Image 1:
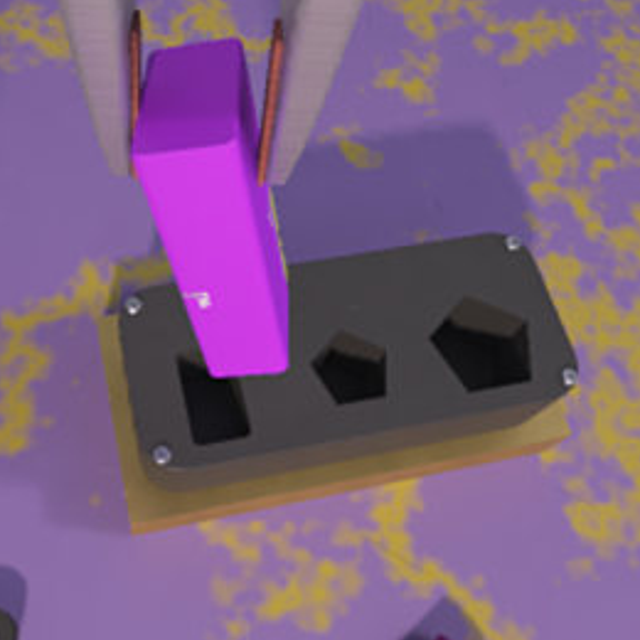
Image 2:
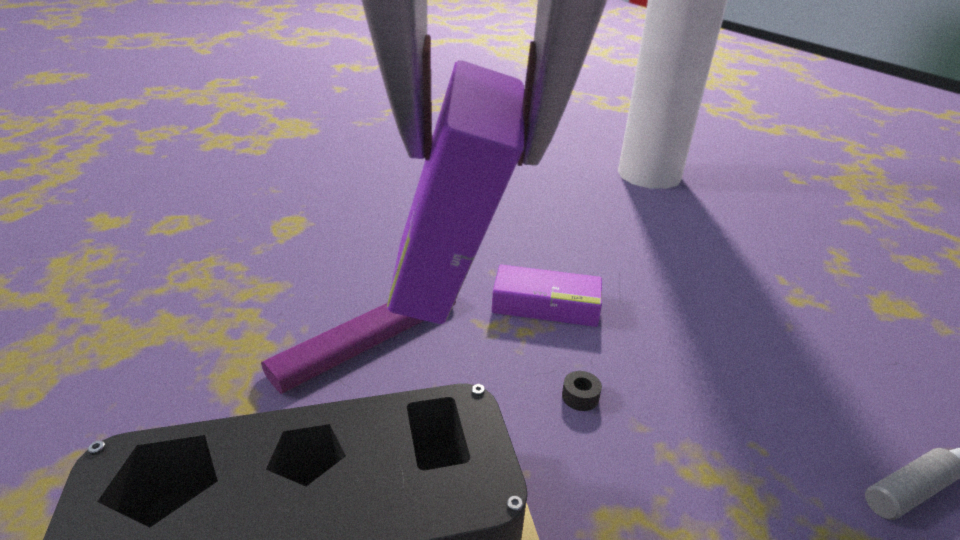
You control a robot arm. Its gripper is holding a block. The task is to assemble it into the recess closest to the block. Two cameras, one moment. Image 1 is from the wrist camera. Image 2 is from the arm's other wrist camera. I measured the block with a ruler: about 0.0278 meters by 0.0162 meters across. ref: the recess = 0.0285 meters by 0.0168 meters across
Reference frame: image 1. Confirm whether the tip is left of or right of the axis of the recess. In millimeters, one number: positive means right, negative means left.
4.7

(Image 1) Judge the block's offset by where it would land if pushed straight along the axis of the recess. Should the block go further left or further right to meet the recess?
left

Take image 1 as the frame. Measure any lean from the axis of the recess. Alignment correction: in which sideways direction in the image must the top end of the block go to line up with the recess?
Right

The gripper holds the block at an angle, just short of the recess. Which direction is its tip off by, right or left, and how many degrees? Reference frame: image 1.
Right, 17.9 degrees

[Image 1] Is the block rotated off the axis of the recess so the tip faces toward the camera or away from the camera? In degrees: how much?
Toward, 9.8°

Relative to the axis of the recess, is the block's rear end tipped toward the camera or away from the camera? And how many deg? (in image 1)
Away, 9.8°

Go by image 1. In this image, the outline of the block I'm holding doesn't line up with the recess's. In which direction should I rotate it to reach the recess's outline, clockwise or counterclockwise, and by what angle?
Counterclockwise, 14.3°.

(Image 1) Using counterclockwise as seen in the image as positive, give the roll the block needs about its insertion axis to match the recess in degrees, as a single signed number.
14.3

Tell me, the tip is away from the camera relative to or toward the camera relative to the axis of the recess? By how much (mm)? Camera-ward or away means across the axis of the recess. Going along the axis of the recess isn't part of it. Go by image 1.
Toward, 2.9 mm
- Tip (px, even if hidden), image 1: [250, 321]
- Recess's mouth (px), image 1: [213, 393]
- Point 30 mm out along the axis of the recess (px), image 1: [221, 353]
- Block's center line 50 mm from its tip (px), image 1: [200, 136]
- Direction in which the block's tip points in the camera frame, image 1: [0.21, 0.60, 0.77]
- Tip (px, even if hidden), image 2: [422, 280]
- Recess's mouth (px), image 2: [437, 431]
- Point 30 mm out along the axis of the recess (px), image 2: [436, 363]
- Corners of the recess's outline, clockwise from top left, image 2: [405, 403], [453, 395], [471, 462], [418, 471]
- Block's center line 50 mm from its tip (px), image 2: [475, 134]
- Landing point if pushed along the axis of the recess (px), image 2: [425, 422]
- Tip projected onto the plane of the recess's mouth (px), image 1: [227, 407]

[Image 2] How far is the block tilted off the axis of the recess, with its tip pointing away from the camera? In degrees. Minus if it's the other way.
14.4

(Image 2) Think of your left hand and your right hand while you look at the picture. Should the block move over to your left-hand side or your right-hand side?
It should move over to the right-hand side.

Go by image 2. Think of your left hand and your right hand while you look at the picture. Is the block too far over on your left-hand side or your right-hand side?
It's too far over on the left-hand side.
